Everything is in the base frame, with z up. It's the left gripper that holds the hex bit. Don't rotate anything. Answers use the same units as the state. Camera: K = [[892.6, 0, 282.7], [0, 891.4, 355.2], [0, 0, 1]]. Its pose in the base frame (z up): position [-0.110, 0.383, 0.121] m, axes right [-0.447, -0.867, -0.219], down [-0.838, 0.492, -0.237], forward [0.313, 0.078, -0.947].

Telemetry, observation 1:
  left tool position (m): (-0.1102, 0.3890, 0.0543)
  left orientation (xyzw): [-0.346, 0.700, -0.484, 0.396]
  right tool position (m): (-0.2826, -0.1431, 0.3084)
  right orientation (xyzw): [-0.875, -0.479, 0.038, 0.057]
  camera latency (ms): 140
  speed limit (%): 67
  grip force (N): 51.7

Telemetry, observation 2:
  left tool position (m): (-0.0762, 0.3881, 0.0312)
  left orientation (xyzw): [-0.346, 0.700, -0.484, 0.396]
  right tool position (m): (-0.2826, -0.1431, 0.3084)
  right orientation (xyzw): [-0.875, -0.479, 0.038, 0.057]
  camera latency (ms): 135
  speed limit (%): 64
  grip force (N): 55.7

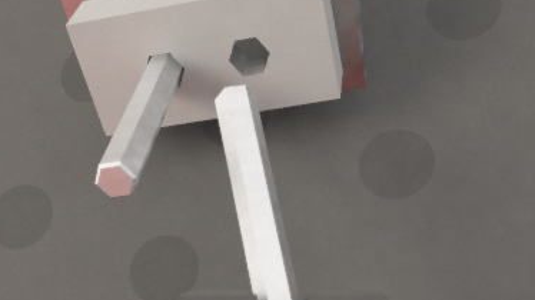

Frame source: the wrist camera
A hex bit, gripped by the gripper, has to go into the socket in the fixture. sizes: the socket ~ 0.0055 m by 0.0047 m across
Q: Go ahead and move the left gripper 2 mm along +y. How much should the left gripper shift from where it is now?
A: (0.0000, 0.0020, 0.0000)

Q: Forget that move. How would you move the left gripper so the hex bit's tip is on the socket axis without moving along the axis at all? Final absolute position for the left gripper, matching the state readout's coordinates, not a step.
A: (-0.0767, 0.3883, 0.0304)
